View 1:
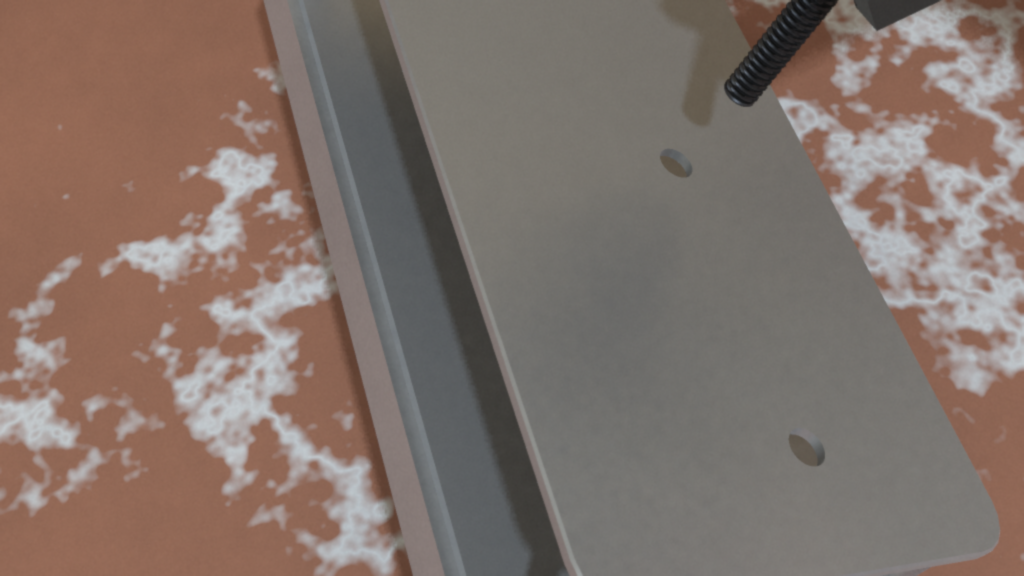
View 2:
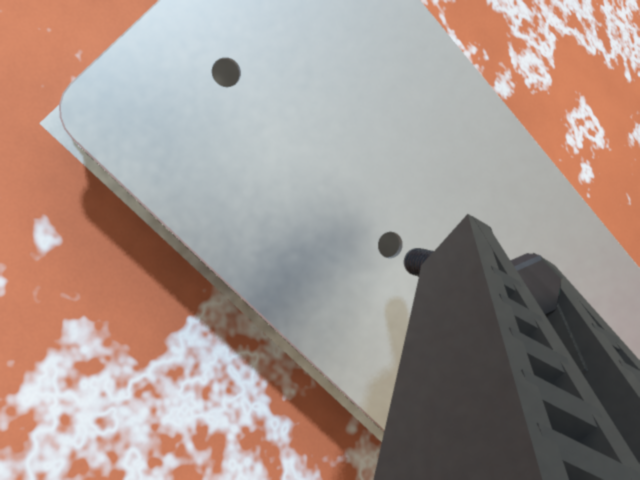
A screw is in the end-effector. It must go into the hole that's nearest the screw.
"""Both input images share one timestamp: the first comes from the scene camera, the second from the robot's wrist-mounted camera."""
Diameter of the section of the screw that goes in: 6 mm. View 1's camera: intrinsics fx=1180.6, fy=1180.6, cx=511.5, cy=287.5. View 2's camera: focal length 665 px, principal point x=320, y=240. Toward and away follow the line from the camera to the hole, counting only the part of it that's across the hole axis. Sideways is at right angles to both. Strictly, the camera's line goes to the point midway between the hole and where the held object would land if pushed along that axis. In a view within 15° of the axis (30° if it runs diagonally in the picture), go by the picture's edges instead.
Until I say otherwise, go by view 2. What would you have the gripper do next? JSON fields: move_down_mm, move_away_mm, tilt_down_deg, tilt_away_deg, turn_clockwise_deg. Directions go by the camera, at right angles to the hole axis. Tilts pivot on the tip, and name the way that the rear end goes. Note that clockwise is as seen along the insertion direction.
{"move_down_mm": -2.4, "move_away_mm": 0.6, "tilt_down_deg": 0, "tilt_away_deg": 0, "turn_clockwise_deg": 0}
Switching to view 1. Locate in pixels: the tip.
x=738, y=94
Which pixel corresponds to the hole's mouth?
x=676, y=163
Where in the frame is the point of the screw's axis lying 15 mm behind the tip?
x=792, y=27
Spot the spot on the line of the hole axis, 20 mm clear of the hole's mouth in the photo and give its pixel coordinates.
x=741, y=81
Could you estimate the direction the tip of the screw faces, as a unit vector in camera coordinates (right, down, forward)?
[-0.41, 0.57, 0.71]
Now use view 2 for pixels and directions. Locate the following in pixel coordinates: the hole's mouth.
x=390, y=245
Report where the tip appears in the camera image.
x=415, y=261
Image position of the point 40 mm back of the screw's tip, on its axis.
x=525, y=287
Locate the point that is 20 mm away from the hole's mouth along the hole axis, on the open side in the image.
x=428, y=252
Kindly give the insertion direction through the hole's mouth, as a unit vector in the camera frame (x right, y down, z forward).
[-0.29, -0.07, 0.95]
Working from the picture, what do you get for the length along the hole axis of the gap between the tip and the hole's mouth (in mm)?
16.4 mm
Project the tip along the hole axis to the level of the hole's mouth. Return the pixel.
x=385, y=254
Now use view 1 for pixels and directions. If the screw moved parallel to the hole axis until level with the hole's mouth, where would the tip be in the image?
x=685, y=160
